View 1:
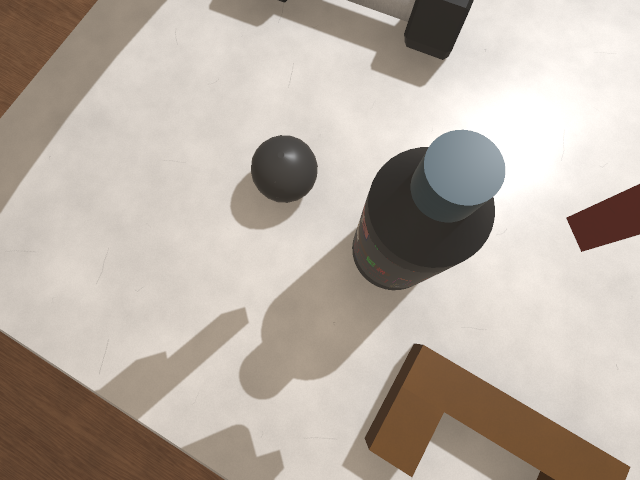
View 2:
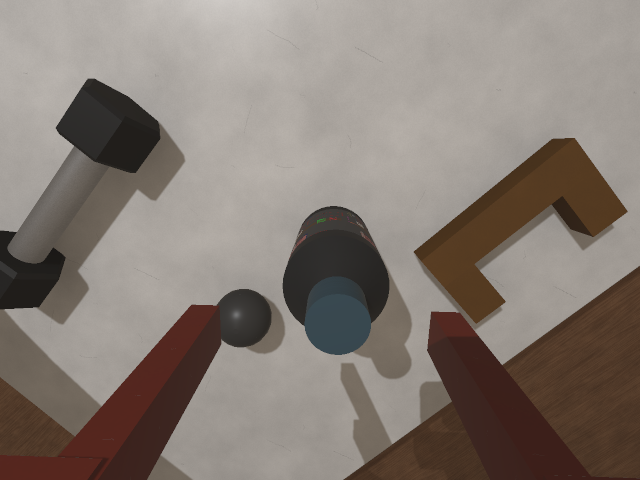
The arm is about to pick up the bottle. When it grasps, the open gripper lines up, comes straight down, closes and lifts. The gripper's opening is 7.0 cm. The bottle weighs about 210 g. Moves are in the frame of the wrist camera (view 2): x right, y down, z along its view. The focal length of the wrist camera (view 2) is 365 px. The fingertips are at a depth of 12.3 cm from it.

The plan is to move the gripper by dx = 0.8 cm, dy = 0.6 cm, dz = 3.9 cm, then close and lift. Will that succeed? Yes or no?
Yes
